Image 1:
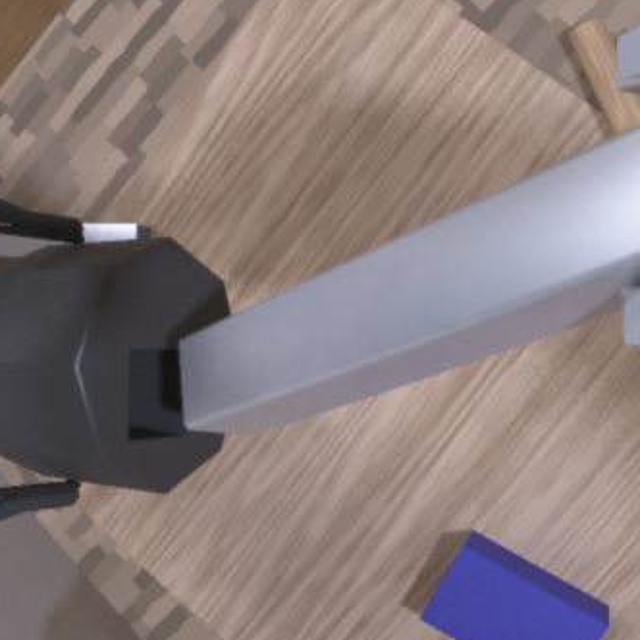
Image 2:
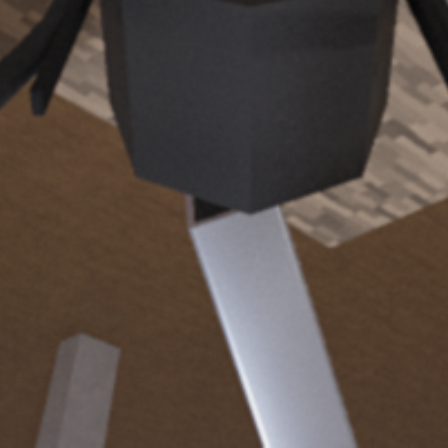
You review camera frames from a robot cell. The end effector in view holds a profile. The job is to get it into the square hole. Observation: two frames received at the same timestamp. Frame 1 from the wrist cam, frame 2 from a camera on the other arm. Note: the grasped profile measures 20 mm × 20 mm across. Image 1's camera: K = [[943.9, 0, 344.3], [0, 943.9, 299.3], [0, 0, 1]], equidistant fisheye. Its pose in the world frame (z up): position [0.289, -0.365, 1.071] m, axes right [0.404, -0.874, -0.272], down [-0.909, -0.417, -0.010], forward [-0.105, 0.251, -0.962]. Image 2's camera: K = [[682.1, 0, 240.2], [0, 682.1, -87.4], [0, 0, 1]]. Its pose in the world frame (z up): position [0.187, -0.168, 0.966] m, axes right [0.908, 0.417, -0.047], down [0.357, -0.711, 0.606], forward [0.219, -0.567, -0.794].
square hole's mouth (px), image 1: (158, 393)
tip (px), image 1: (219, 387)
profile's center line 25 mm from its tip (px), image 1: (296, 357)
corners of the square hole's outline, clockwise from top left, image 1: (129, 348), (187, 349), (186, 435), (128, 441)
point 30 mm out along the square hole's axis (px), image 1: (265, 399)
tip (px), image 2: (229, 188)
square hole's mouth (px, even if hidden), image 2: (218, 115)
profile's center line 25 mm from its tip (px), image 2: (260, 284)
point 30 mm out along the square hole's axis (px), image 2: (220, 218)
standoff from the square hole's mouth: 18.9 mm
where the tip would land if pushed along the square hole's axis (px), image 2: (228, 121)
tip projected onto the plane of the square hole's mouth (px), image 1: (153, 384)
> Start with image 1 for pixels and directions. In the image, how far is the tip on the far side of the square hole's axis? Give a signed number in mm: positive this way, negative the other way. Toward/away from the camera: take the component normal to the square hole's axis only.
-1.9
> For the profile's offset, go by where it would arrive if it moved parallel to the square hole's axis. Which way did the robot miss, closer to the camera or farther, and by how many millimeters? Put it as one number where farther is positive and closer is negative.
-1.9 mm
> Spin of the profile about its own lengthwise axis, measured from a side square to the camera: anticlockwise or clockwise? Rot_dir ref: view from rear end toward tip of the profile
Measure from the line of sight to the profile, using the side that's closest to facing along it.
clockwise
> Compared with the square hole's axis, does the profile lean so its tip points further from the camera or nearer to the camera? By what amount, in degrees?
15° further
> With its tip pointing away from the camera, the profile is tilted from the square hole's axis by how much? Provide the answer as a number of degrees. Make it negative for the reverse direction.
15
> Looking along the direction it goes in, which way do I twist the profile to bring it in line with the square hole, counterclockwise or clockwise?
Twist it 9° counterclockwise.
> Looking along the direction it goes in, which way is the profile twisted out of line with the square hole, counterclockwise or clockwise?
It's twisted 9° clockwise out of line.
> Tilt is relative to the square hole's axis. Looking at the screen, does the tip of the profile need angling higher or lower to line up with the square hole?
Higher
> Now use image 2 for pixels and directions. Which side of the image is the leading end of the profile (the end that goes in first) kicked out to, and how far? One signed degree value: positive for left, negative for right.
16°
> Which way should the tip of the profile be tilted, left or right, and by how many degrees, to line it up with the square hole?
Right, 16 degrees
